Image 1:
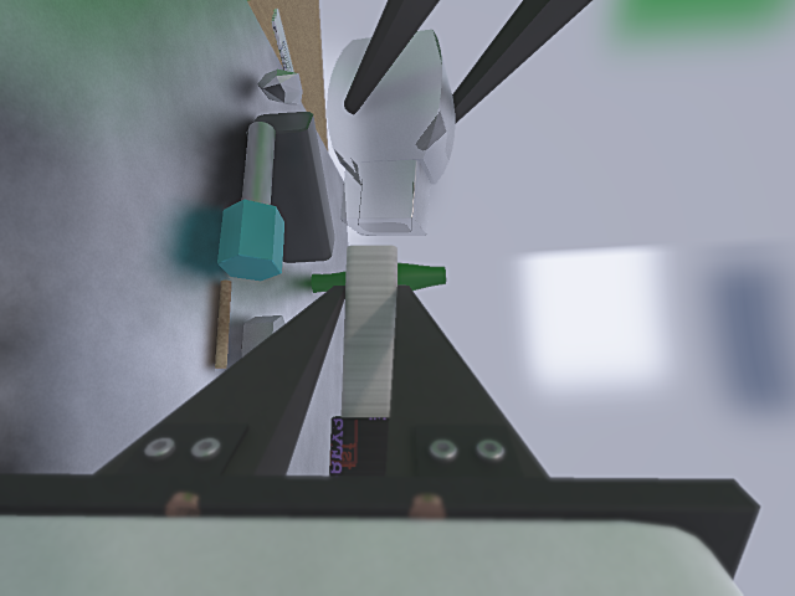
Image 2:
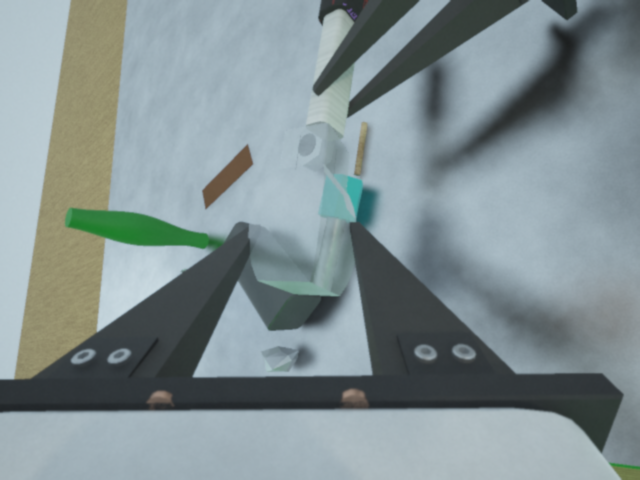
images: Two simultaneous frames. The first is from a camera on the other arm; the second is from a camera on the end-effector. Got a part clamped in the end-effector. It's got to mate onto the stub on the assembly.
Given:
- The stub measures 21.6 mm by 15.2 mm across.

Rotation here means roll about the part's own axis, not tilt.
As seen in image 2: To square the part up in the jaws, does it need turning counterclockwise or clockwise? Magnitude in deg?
clockwise, 22 degrees

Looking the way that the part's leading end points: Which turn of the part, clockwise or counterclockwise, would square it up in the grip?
clockwise

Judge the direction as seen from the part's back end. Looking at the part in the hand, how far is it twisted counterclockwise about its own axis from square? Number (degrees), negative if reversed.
22

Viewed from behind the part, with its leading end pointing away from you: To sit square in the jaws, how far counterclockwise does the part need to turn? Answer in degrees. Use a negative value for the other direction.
-22
